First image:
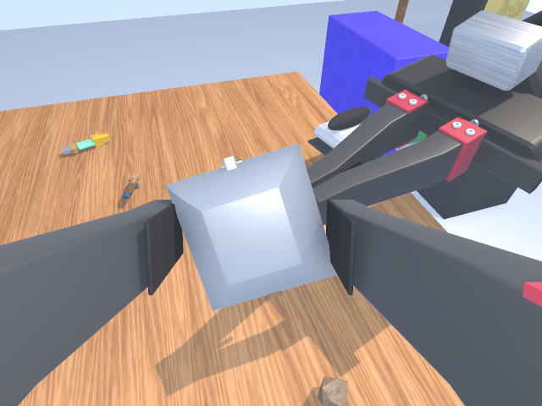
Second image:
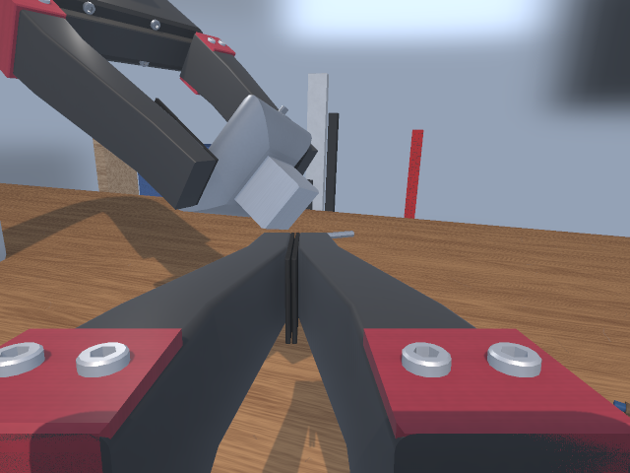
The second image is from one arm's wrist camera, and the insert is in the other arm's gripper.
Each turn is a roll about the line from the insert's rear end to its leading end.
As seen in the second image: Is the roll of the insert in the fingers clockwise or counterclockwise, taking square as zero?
Clockwise
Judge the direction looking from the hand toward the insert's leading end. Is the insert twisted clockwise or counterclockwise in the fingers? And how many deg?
Counterclockwise, 18°
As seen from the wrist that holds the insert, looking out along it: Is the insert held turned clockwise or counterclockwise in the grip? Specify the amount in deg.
Counterclockwise, 18°
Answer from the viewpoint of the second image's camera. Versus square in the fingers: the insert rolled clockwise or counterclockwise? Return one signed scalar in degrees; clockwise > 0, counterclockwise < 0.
18
